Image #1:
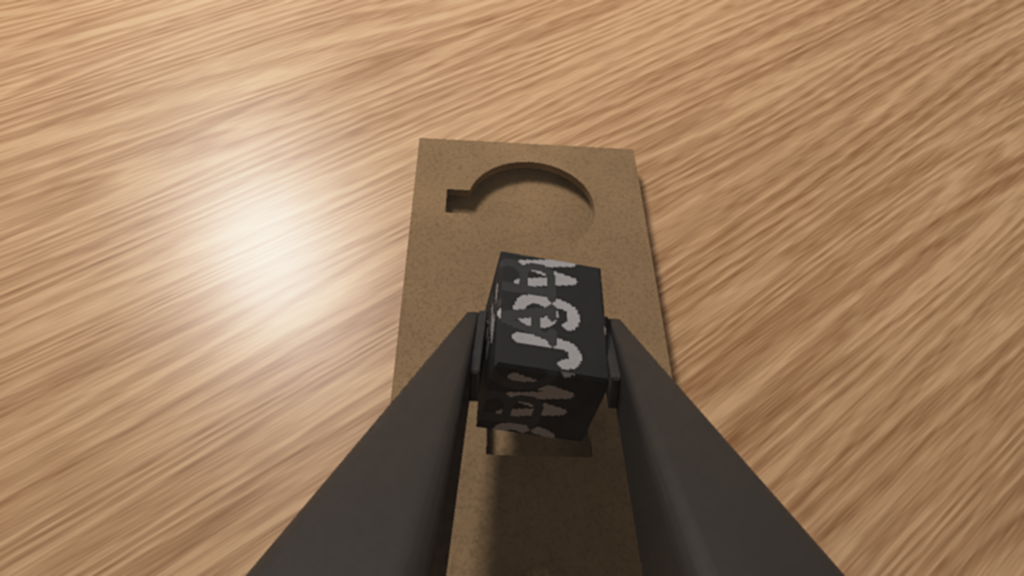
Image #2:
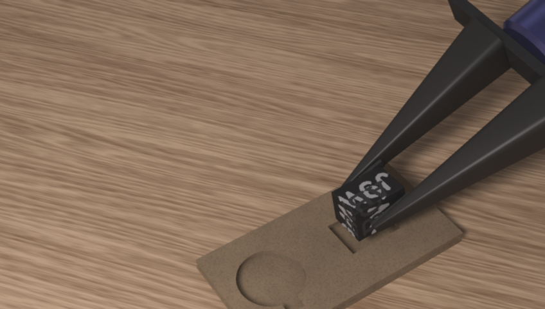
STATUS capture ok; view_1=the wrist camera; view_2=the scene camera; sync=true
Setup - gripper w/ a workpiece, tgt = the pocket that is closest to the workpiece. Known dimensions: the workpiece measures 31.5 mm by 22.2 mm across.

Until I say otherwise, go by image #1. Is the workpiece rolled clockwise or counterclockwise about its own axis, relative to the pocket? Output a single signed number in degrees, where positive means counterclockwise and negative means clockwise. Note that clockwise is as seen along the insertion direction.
-3
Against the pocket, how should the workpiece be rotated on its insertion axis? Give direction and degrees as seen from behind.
Anticlockwise 3°
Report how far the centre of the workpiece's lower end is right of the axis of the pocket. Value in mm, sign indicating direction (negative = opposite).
-2.4
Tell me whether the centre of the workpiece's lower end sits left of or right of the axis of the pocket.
left
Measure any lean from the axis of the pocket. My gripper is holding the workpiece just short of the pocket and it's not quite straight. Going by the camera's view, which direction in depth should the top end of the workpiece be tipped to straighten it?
Toward the camera
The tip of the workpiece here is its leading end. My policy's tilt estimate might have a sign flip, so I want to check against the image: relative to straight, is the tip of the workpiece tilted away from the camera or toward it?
The tip is tilted toward the camera.
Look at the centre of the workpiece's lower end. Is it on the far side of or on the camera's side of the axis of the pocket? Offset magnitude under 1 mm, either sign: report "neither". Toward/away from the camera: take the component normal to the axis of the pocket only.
camera's side
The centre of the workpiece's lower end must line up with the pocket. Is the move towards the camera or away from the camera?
away
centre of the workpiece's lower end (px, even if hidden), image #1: [529, 375]
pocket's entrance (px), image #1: [537, 391]
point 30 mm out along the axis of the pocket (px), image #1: [552, 313]
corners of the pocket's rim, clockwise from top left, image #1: [488, 332], [582, 335], [592, 457], [486, 454]
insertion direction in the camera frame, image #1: [-0.07, 0.63, 0.77]
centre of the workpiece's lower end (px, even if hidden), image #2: [371, 216]
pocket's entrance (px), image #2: [363, 227]
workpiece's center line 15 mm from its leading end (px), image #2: [368, 197]
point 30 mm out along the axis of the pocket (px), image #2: [367, 189]
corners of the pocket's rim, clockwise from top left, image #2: [327, 226], [374, 201], [400, 227], [353, 254]
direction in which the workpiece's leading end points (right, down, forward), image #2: [0.17, 0.74, 0.65]
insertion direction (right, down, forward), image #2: [0.02, 0.71, 0.70]
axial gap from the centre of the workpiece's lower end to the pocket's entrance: 10.0 mm
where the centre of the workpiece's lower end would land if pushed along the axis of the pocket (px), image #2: [370, 228]
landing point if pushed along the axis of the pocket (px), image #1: [525, 398]
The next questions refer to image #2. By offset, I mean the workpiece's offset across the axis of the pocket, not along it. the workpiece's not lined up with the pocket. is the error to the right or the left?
to the right
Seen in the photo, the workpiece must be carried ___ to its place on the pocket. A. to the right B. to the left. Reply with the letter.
B
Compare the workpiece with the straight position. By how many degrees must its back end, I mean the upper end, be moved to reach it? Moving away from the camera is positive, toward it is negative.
-2°
